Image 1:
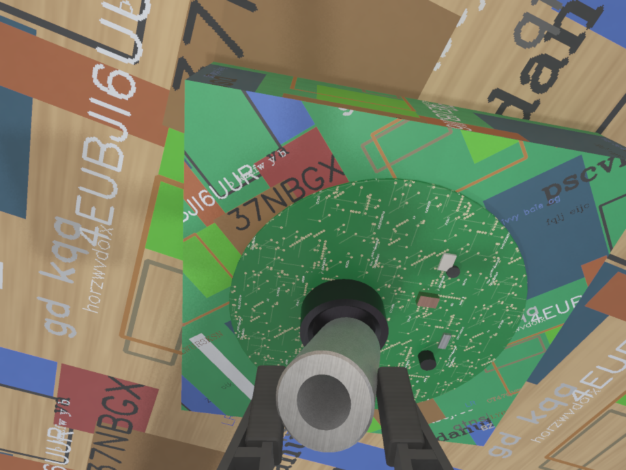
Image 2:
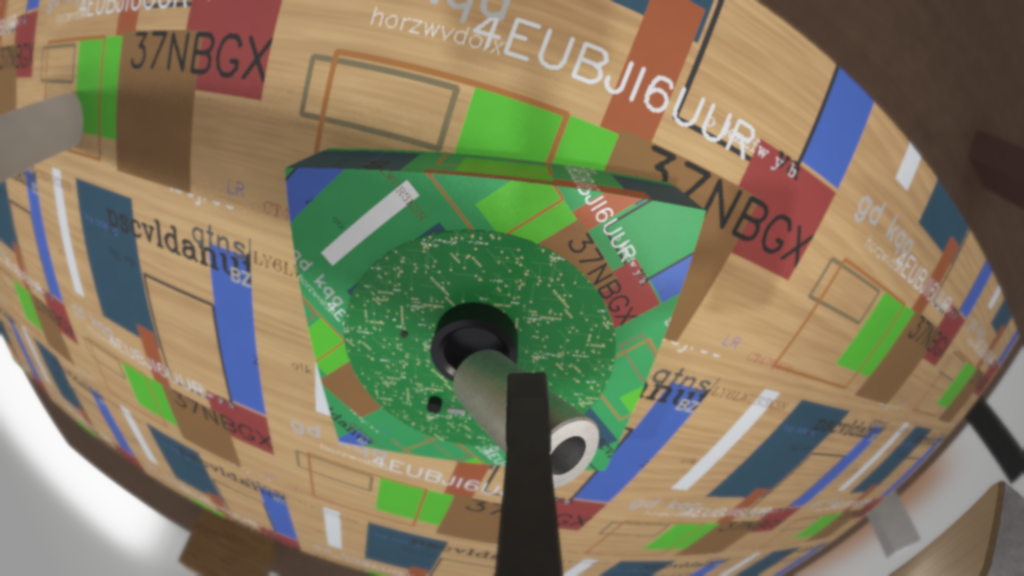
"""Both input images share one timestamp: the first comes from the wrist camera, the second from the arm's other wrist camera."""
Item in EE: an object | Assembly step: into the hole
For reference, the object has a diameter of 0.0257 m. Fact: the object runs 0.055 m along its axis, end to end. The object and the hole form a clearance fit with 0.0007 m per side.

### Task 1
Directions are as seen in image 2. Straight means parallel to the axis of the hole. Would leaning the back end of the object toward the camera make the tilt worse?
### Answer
Yes
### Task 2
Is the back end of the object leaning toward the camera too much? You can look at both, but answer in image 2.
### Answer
Yes
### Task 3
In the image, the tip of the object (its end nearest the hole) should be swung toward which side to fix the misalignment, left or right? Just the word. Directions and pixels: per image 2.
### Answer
right
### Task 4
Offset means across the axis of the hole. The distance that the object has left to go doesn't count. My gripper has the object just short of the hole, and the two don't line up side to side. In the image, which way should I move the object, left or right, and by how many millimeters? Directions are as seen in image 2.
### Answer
Left, 5 mm
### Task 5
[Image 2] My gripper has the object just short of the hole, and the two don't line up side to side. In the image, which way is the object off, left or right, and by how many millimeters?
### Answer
Right, 5 mm
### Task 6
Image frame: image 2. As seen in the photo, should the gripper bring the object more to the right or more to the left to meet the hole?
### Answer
It should bring it more to the left.
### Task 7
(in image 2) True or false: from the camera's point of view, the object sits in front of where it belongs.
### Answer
True
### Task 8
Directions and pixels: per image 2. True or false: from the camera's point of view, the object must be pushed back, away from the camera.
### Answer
True
